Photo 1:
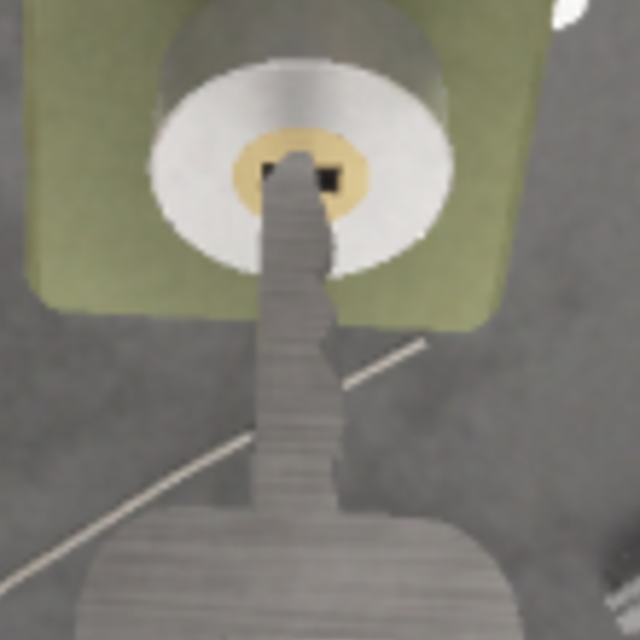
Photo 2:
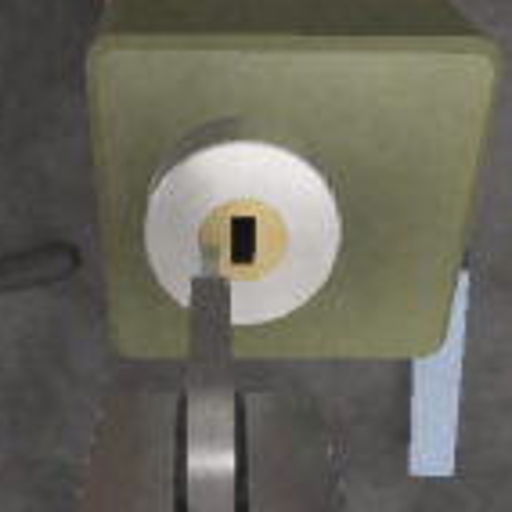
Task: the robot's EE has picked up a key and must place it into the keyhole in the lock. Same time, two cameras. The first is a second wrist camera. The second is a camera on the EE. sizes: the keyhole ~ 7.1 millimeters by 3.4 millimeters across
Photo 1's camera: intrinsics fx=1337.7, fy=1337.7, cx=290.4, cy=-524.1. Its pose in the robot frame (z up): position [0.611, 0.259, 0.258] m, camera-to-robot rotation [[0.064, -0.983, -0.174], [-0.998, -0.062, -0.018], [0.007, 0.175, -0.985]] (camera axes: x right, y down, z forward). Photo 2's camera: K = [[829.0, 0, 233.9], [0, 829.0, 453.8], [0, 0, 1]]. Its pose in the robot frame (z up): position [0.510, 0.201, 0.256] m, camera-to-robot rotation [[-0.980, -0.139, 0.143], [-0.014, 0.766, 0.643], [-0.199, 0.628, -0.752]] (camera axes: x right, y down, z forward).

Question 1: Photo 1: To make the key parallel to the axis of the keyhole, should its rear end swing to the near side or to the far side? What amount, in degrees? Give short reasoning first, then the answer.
If it were straight, the key would be seen about 50° from end-on
It's seen about 50° from end-on
Its rear end leans 50 - 50 = 0°
=> 0°
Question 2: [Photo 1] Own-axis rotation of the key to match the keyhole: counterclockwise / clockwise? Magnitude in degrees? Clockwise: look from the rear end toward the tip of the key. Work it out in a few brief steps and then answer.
Across its tip, its midline runs from (288, 161) to (310, 162)
Matched to the keyhole, that would run from (288, 161) to (310, 162)
So it's rolled about 0°
=> 0°
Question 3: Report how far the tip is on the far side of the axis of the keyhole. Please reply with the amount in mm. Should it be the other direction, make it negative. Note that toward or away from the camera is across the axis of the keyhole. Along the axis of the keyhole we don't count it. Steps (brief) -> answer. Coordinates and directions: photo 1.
Photo 1: tip at (299, 162), keyhole at (300, 177)
Photo 2: tip at (210, 251), keyhole at (243, 241)
Let g be the gap along the axis, d the offset away from photo 1's camera, and s the offset to the right in photo 1
s ≈ -0.1 mm
In photo 1 it looks -1.2 mm out along the axis: 0.77 g + 0.63 d = -1.2
In photo 2 it looks -4.5 mm across the axis (right is positive): 1.0 d + 0.02 s = -4.5
Solving: g = 2.1 mm, d = -4.5 mm
=> -4.5
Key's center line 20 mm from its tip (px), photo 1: (299, 402)
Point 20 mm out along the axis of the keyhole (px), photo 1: (300, 411)
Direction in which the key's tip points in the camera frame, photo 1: [0.01, -0.39, 0.92]
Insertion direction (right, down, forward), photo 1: [0.01, -0.39, 0.92]
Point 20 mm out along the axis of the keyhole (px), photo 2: (248, 317)
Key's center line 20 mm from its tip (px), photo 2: (210, 329)
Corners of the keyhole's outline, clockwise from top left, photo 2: (230, 216), (256, 216), (254, 264), (230, 264)
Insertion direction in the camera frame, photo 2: [-0.02, -0.64, 0.77]
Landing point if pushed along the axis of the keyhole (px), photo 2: (210, 243)
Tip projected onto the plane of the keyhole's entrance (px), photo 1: (299, 140)
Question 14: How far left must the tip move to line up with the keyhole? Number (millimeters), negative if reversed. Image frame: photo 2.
-4.5
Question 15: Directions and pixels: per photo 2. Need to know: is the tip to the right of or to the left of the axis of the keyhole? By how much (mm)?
Left, 4.5 mm
